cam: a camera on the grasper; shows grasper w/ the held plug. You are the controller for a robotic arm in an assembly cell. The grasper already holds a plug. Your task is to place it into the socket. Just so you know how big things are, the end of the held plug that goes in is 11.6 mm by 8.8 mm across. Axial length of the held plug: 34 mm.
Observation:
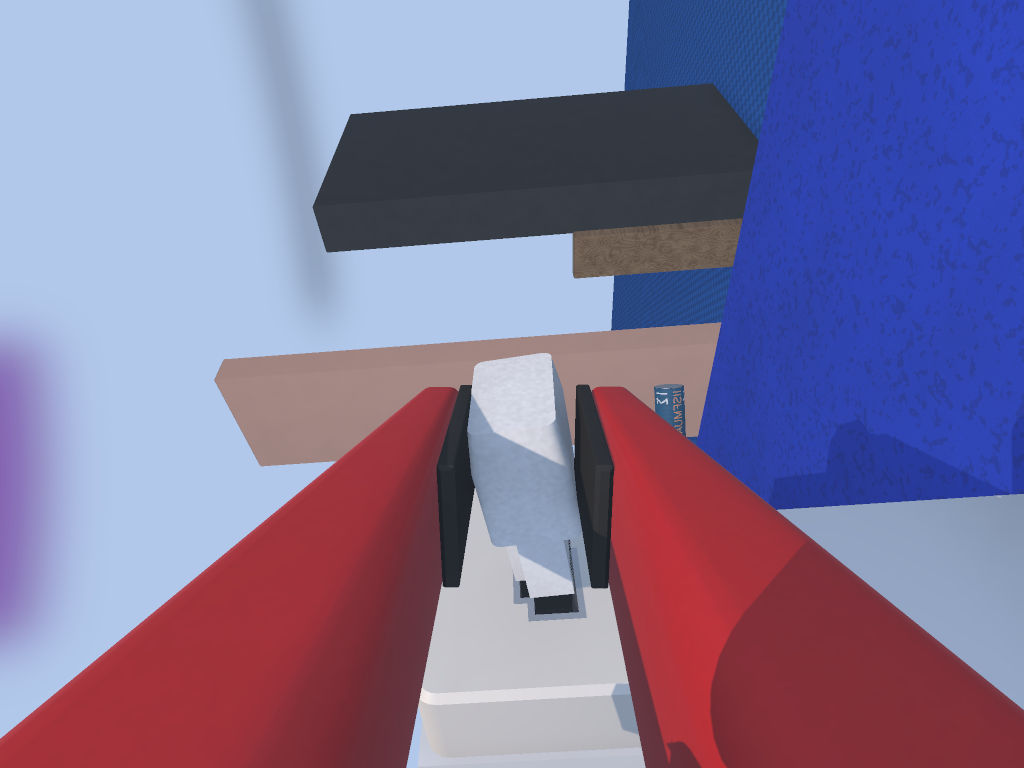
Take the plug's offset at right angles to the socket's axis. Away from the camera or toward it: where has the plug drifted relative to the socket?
Toward it
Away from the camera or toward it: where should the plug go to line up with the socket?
Away from it
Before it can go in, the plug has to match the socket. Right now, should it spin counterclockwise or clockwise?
counterclockwise
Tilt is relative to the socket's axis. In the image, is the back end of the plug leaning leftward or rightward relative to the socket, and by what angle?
Leftward, 6°
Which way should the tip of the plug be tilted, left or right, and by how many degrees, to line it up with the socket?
Left, 6 degrees
